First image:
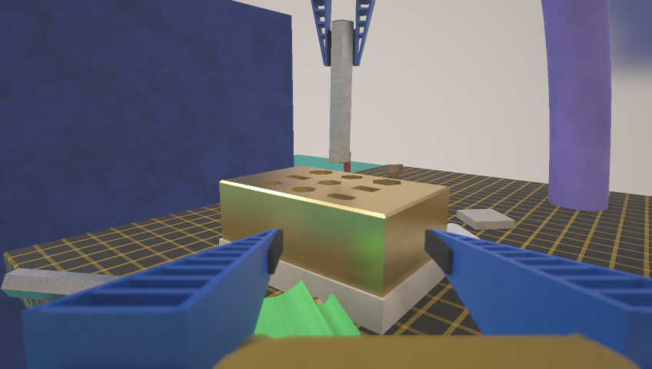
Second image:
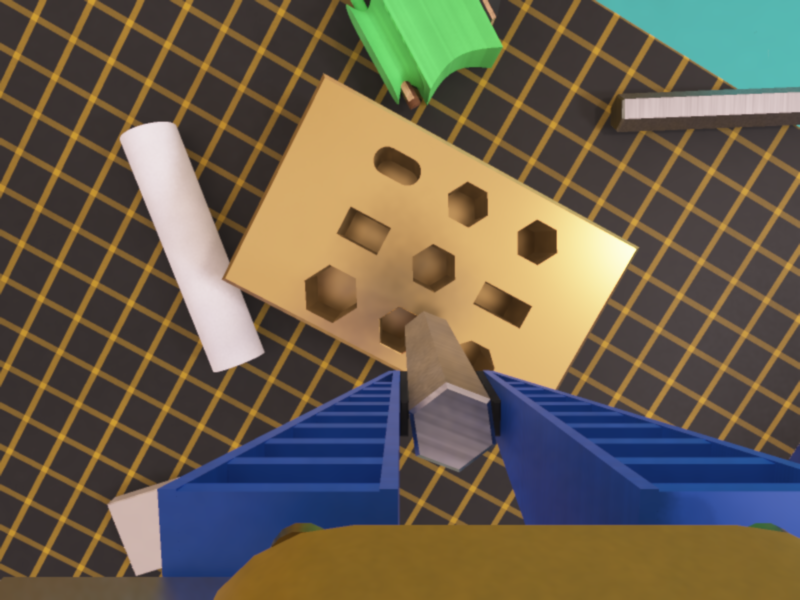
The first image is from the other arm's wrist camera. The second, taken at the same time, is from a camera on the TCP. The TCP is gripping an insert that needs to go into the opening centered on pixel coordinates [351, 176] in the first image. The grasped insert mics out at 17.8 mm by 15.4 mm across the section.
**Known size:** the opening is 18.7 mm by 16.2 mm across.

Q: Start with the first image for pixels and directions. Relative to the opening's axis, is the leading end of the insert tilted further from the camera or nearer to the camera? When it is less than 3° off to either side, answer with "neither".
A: neither
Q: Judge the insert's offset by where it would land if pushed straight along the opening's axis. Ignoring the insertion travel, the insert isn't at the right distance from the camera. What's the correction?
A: Bring it closer to the camera.
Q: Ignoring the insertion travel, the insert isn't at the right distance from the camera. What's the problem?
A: It's too far from the camera.
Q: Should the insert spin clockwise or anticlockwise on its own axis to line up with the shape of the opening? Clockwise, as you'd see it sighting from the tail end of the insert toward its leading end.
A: clockwise
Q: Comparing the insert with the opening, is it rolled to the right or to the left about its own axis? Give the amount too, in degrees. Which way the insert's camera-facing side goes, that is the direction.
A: right, 7°
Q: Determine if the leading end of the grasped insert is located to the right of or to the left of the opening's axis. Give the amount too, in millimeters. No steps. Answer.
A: left, 9.7 mm
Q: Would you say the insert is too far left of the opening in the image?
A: Yes
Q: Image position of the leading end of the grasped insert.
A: (339, 161)
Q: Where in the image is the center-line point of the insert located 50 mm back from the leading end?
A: (340, 94)
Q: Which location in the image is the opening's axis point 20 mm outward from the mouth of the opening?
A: (352, 150)
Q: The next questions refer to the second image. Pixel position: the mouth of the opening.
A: (400, 330)
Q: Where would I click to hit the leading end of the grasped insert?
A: (427, 334)
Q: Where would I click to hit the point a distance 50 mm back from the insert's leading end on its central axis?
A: (435, 366)
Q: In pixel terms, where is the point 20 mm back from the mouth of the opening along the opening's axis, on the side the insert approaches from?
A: (401, 339)
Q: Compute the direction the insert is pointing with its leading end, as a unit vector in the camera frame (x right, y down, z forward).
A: [0.00, -0.12, 0.99]
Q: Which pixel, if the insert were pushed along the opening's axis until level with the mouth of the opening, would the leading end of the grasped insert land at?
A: (425, 329)
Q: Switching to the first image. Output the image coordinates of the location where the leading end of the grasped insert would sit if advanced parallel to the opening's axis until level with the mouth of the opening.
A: (339, 176)
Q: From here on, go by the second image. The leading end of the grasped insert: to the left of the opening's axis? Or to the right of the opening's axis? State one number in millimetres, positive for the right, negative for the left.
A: 9.7
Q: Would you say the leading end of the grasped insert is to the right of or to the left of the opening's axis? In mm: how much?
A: right, 9.7 mm
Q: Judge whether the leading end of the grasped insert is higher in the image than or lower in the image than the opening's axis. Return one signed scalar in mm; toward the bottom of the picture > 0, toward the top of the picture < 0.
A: -0.4
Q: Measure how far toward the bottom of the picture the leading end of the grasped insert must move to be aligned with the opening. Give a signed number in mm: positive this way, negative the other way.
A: 0.4
